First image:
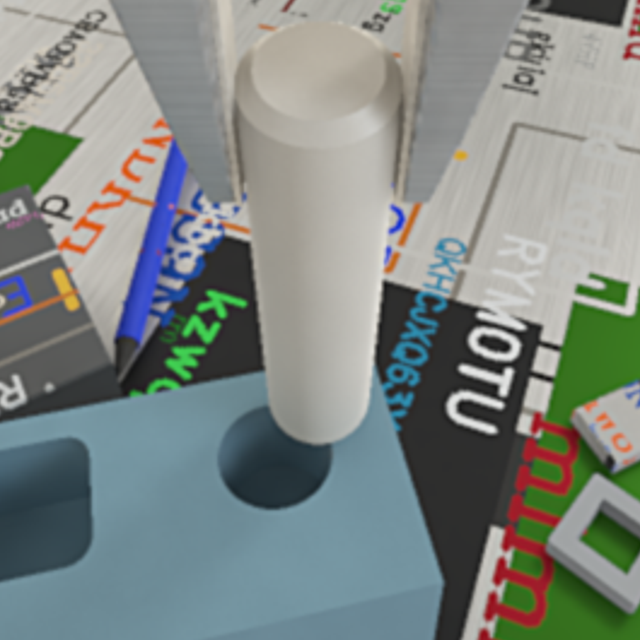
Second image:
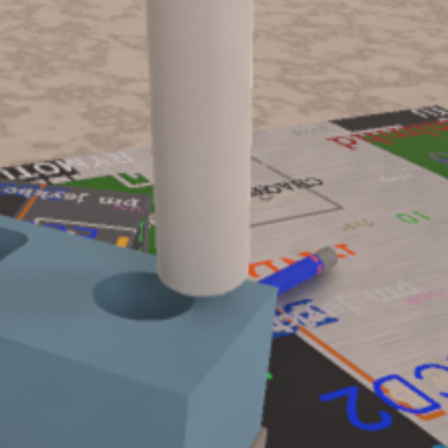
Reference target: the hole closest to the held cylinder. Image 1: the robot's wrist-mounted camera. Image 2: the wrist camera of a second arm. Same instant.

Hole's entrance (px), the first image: [275, 454]
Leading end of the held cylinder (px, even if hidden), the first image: [318, 398]
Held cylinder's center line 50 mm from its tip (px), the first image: [318, 259]
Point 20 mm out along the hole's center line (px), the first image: [269, 392]
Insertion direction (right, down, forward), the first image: [0.02, 0.74, 0.68]
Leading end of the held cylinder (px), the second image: [202, 276]
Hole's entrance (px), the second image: [143, 295]
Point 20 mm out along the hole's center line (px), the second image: [149, 202]
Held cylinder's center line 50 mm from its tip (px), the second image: [199, 41]
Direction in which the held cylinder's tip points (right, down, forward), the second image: [0.05, 0.84, 0.54]
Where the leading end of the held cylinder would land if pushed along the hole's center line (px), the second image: [201, 293]
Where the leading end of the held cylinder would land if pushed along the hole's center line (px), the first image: [319, 410]
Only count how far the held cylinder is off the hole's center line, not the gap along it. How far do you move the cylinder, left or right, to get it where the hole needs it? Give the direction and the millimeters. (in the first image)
8 mm left
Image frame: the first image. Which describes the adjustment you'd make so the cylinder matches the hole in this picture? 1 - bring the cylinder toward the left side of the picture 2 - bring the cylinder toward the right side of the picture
1
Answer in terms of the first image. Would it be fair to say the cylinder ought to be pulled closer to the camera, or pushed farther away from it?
pulled
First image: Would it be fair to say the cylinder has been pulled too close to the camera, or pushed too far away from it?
pushed
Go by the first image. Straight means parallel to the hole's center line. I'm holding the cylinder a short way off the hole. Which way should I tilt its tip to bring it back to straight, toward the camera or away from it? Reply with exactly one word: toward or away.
toward
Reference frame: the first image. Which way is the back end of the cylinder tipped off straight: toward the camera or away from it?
The back end is tipped toward the camera.
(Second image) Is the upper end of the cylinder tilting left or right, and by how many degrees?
Left, 5 degrees
